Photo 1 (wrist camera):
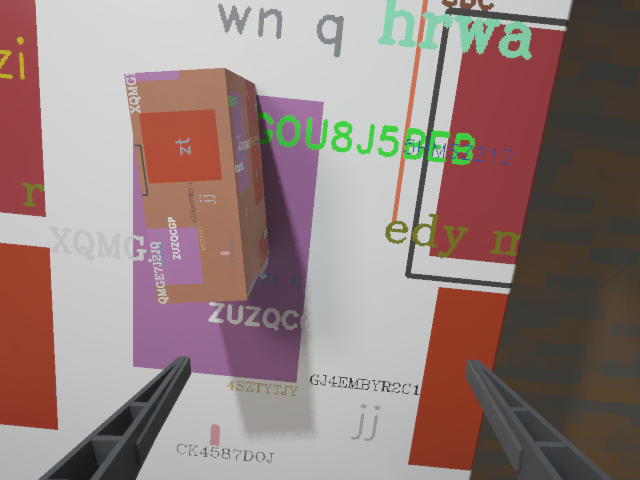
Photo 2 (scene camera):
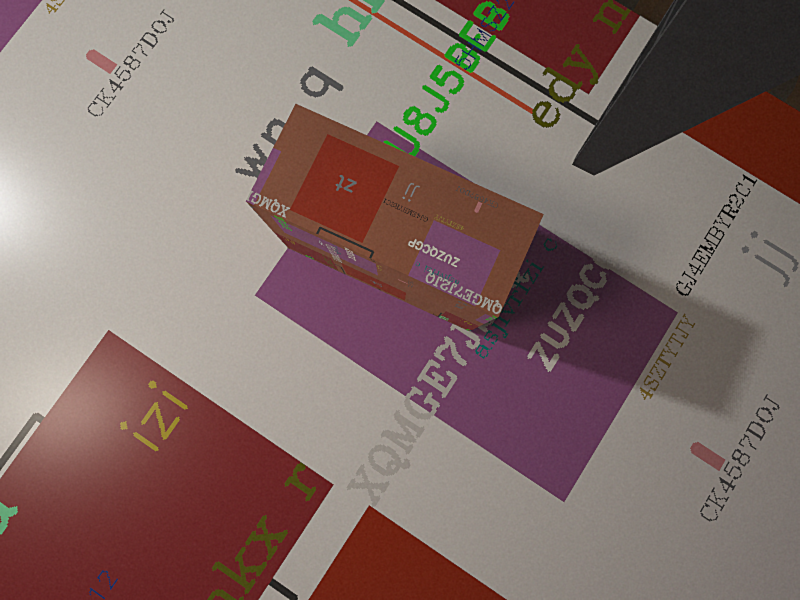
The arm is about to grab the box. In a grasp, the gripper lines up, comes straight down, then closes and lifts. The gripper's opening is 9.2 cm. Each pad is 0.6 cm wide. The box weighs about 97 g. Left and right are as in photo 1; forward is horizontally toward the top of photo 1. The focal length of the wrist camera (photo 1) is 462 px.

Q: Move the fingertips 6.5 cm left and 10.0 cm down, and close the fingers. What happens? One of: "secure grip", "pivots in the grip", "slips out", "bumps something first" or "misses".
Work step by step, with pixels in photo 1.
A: Open fingertips: (125, 271) and (293, 272)
Their height above the table: 5.2 cm
Way in: clear.
The fingers overlap it by 3.2 cm from their tips.
Width at the pads: 4.3 cm
Once gripped, the pads press on it head-on.
Weight: about 97 g
Center of mass: (211, 182), 4.8 cm horizontally from the middle of where it's gripped
The pads can hold that.
Answer: secure grip
